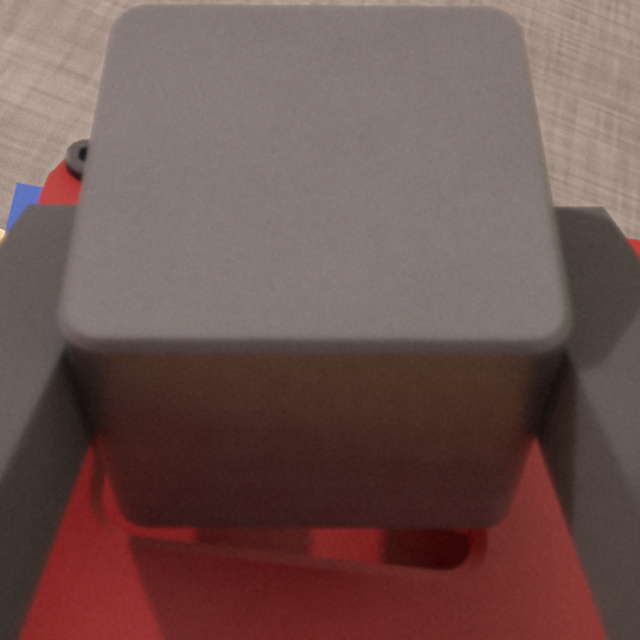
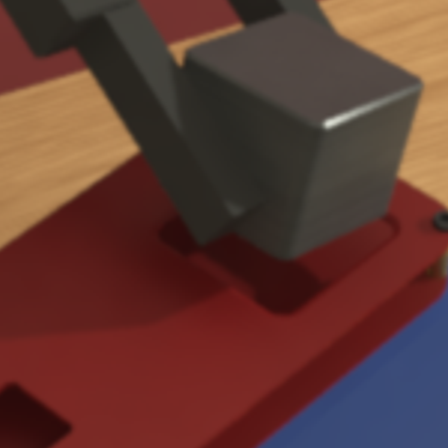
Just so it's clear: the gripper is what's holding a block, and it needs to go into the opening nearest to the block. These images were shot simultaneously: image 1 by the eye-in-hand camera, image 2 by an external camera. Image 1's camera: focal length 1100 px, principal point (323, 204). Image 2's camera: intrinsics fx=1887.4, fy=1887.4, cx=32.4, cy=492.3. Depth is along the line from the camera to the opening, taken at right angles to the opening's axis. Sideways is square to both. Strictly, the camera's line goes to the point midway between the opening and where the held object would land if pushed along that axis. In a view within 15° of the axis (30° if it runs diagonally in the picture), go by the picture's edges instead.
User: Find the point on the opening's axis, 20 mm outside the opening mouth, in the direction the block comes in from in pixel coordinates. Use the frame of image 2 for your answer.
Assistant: (279, 167)

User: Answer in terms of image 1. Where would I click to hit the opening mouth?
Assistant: (298, 381)

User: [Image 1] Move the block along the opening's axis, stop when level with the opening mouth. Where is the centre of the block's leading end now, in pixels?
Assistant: (296, 394)

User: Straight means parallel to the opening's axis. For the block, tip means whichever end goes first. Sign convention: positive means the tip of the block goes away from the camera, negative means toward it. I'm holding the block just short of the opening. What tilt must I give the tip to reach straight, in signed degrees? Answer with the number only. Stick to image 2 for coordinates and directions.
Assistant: 12.9

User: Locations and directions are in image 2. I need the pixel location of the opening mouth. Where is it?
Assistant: (275, 228)

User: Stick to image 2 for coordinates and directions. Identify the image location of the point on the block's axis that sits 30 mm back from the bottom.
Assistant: (299, 88)

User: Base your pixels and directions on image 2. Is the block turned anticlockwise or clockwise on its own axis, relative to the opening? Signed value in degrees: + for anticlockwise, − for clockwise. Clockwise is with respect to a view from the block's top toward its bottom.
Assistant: 0.0

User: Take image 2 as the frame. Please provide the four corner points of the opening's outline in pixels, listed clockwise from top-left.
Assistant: (150, 231), (268, 145), (401, 226), (283, 319)

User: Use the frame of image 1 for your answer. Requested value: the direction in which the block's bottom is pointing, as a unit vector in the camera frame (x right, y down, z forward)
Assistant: [-0.01, 0.64, 0.77]

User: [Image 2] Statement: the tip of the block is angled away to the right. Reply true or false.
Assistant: false

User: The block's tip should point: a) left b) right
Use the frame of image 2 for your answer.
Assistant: b

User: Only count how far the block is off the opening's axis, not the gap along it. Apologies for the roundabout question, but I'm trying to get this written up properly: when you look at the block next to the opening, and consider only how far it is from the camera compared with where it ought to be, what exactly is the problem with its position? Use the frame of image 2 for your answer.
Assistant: It's too far from the camera

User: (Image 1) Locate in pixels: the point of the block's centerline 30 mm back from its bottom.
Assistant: (316, 194)

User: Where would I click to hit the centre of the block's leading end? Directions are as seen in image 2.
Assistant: (272, 199)

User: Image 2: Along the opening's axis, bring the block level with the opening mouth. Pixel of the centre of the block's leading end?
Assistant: (270, 224)

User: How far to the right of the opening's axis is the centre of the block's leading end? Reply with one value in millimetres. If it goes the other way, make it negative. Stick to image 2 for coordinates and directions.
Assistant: -1

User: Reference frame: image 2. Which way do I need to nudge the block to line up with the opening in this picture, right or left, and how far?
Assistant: Right, 1 mm

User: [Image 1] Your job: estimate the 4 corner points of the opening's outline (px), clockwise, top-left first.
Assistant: (141, 215), (449, 270), (478, 572), (98, 528)

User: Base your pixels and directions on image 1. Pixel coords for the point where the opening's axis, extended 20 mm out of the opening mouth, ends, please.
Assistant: (345, 290)

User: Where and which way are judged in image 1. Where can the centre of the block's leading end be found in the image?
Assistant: (315, 357)

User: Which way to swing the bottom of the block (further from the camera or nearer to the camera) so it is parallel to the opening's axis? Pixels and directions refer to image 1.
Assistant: nearer
